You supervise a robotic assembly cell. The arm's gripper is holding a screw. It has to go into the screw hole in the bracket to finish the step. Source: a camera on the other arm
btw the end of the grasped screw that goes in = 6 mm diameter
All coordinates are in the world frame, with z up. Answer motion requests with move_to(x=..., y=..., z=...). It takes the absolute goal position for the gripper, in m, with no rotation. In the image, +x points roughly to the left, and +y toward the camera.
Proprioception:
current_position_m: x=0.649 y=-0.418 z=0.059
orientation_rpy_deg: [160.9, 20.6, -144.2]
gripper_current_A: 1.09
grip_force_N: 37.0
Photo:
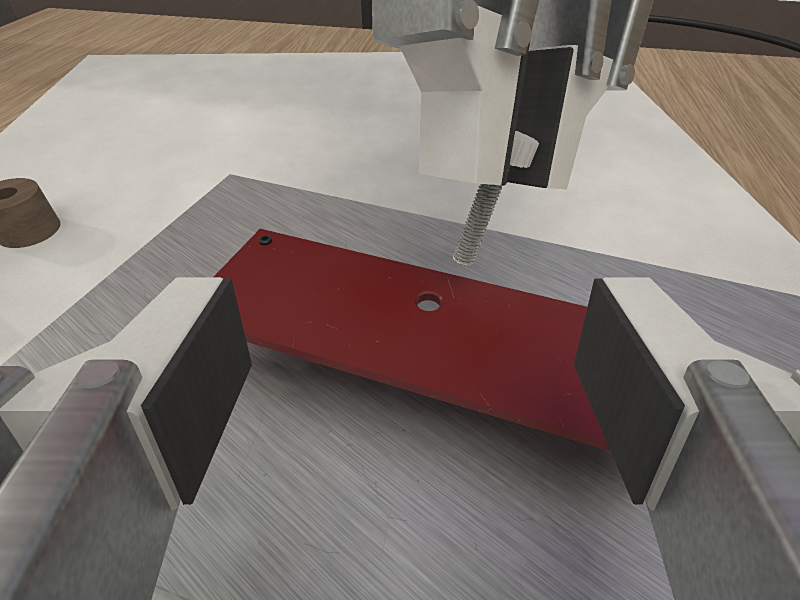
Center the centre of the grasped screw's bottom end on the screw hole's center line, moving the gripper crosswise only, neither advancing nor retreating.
move_to(x=0.658, y=-0.413, z=0.059)
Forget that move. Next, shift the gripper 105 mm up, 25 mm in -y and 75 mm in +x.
move_to(x=0.724, y=-0.443, z=0.164)
